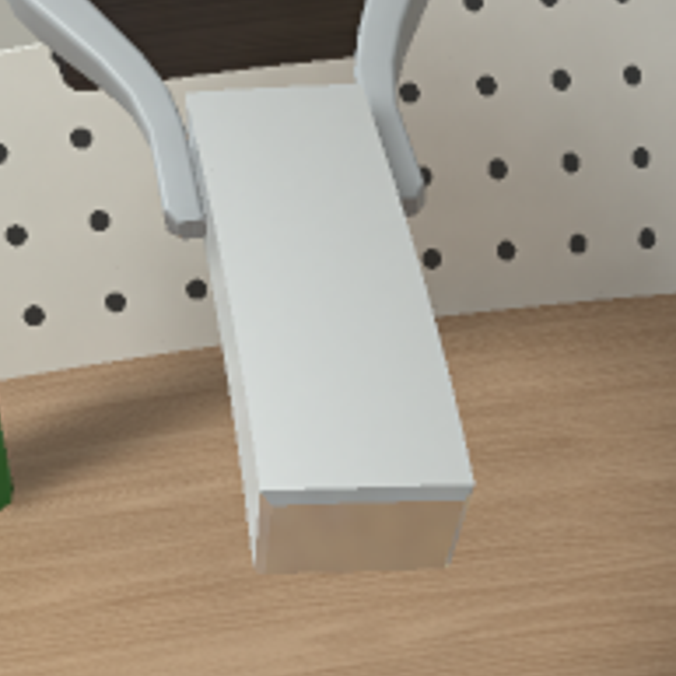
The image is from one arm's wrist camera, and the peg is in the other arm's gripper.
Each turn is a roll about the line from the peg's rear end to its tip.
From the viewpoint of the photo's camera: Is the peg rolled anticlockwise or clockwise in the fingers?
clockwise
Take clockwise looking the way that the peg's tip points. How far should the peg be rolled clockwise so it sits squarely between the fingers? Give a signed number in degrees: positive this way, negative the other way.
5
